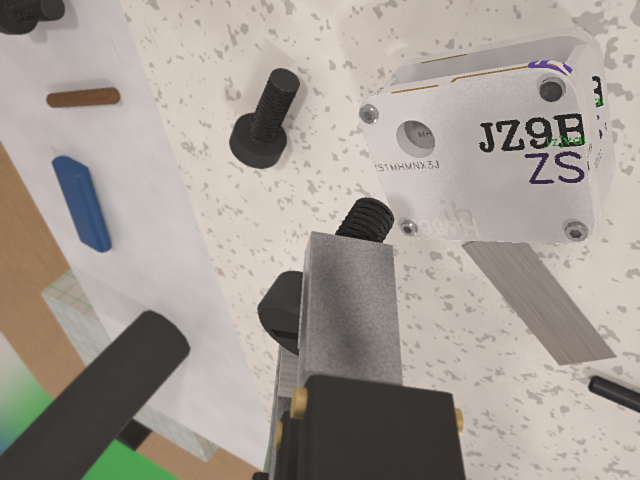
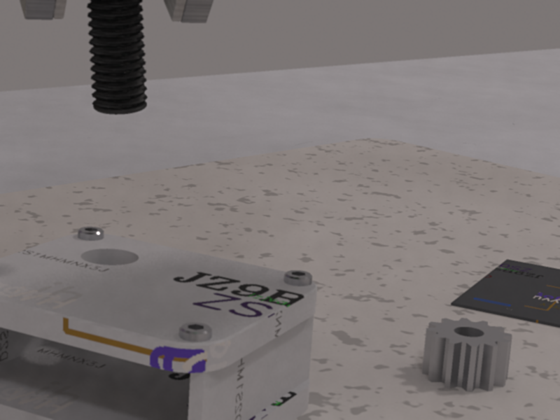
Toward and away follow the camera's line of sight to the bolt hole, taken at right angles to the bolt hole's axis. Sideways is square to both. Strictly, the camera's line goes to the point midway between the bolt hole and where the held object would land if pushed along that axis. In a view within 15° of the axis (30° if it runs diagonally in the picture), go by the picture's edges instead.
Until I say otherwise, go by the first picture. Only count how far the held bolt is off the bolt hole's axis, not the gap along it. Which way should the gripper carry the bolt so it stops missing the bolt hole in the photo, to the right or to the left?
It should carry it to the left.
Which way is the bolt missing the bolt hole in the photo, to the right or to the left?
It's missing it to the right.
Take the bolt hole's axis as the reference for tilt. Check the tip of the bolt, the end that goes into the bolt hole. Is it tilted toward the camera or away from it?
Toward the camera
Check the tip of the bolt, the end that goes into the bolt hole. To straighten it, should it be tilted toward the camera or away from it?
Away from it
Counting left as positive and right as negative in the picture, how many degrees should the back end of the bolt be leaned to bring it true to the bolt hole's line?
6°
